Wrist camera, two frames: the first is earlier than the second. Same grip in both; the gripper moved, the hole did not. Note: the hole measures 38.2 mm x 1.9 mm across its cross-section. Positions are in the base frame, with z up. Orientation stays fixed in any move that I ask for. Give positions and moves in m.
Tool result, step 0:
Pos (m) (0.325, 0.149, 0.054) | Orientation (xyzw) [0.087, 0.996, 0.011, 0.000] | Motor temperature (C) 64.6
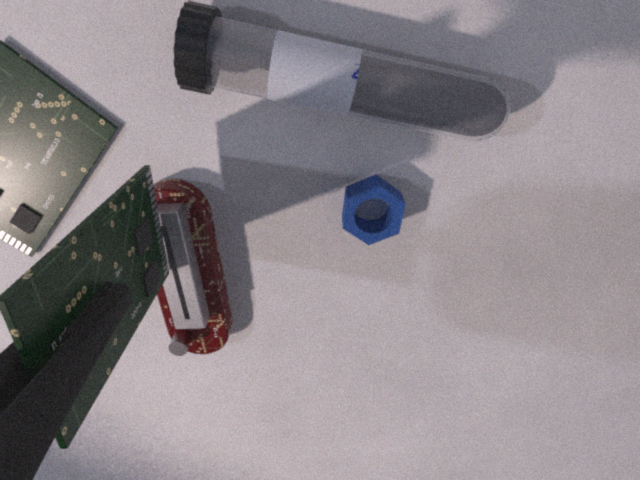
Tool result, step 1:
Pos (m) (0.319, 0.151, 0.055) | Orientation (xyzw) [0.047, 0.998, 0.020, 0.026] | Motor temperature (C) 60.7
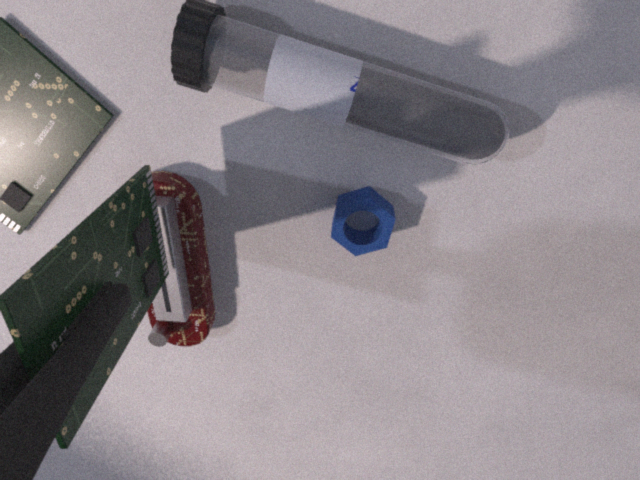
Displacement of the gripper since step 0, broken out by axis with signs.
(-0.006, 0.002, 0.001)
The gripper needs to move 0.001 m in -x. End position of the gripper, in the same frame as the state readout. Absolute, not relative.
(0.318, 0.151, 0.055)
